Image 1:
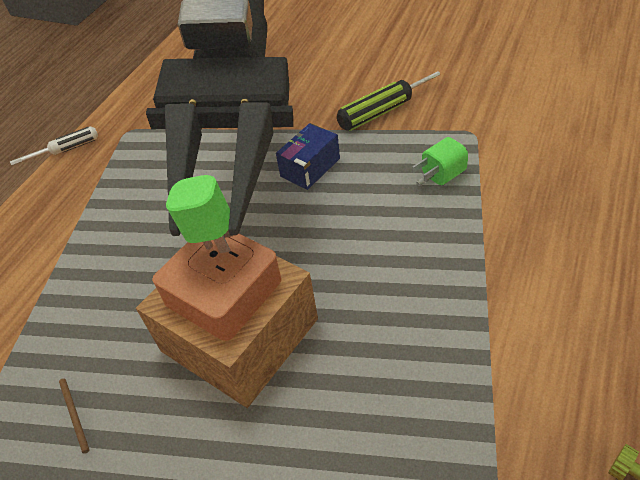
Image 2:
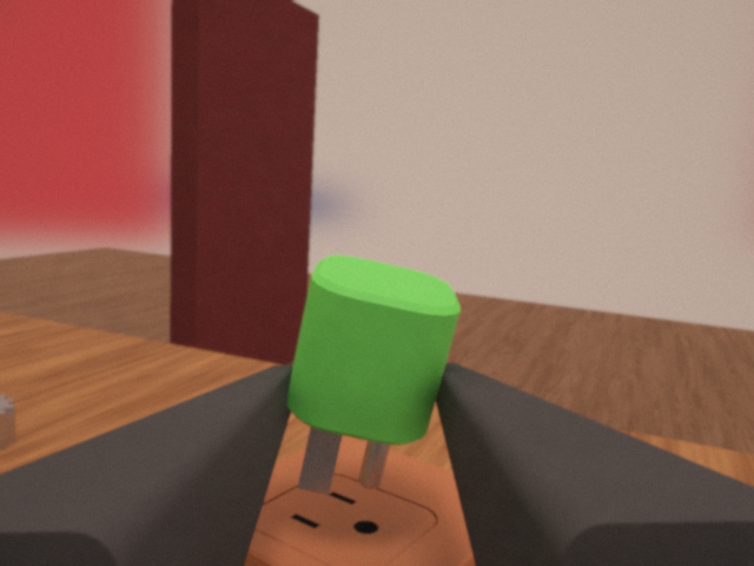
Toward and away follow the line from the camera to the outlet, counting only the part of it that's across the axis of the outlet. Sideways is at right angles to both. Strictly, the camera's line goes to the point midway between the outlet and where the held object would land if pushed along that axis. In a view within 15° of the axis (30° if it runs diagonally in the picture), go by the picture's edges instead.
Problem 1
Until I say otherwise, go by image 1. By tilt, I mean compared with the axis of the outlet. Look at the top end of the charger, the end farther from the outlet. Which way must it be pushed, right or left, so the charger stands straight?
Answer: Right
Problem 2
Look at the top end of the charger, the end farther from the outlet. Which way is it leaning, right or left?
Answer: Left
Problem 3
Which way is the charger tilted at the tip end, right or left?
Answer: Right
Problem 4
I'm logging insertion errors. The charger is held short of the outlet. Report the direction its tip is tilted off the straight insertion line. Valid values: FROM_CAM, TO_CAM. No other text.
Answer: TO_CAM
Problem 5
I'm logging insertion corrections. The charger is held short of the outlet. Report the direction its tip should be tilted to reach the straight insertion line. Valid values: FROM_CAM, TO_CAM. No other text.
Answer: FROM_CAM
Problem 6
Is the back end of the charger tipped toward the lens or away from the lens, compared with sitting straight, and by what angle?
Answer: Away from the lens, 8°
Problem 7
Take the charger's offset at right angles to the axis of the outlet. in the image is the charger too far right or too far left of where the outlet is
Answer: too far right
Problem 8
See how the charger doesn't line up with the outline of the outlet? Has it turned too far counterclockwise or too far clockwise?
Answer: counterclockwise
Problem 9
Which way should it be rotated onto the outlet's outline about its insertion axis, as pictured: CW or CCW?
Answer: CW
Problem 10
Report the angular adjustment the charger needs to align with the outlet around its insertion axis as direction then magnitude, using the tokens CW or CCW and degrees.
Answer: CW 35
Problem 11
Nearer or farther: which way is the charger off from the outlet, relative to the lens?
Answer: Farther
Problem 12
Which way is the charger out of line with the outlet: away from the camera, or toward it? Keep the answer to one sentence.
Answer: It is out of line away from the camera.
